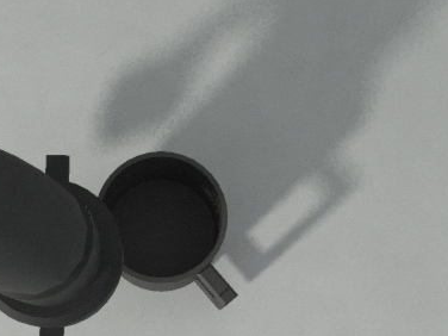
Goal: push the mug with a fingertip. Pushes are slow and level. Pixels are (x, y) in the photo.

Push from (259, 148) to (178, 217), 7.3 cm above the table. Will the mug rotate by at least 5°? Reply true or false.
false
